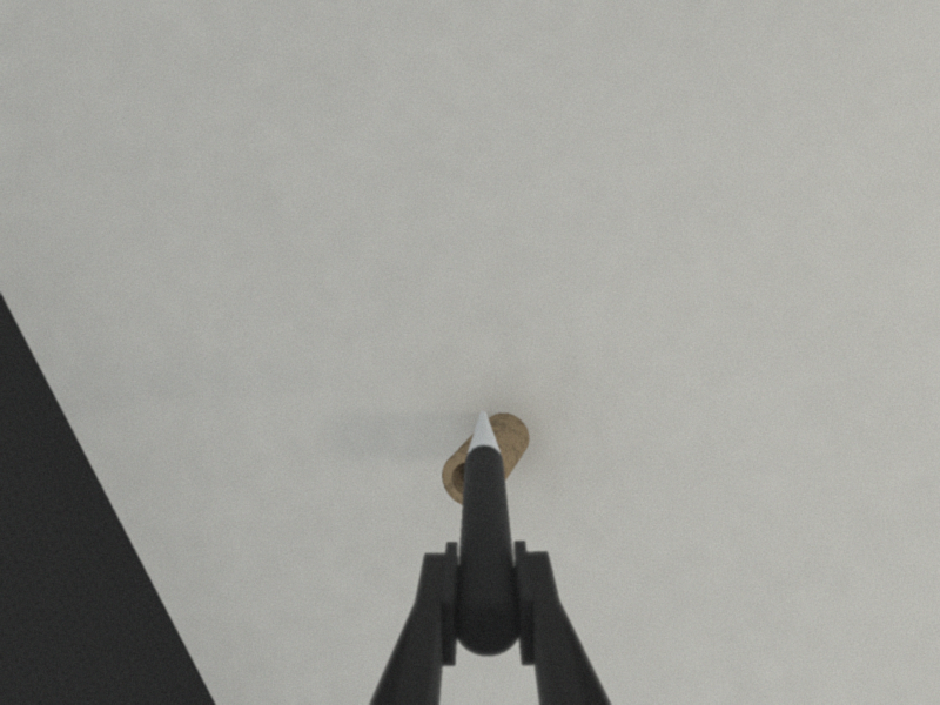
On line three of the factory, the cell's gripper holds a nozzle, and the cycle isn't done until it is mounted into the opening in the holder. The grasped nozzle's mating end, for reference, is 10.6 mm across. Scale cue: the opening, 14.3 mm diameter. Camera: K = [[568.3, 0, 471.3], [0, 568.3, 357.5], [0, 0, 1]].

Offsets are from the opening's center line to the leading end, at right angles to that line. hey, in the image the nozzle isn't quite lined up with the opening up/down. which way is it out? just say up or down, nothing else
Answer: up
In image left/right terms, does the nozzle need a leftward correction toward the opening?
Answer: Yes
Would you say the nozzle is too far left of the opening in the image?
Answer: No
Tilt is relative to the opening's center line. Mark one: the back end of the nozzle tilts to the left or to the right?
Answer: right
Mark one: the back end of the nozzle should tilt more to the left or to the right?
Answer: left
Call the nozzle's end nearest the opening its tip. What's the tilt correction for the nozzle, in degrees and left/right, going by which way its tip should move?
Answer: 18° right
